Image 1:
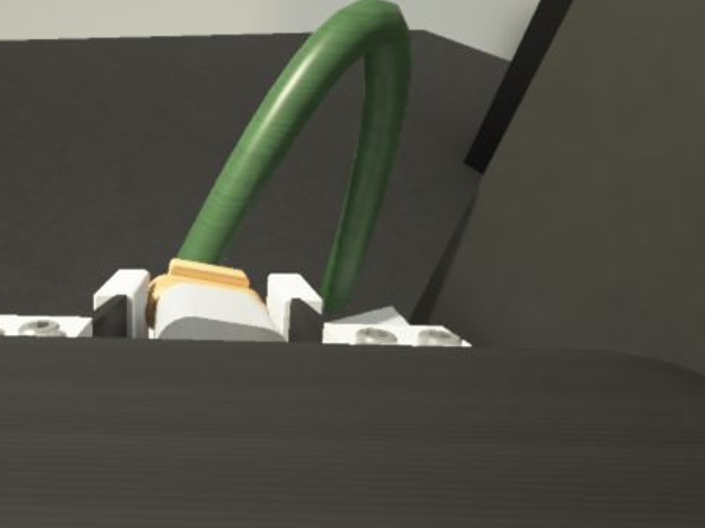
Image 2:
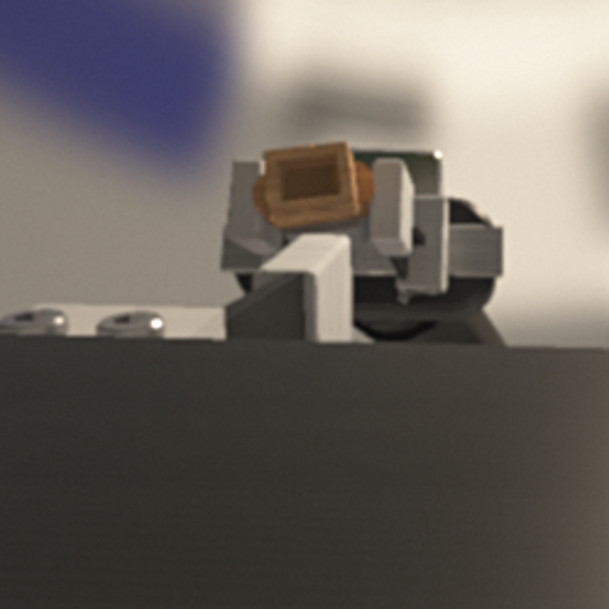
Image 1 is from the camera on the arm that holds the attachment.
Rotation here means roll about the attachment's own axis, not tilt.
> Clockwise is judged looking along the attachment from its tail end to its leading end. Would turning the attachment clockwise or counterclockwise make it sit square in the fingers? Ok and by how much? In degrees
counterclockwise, 10 deg
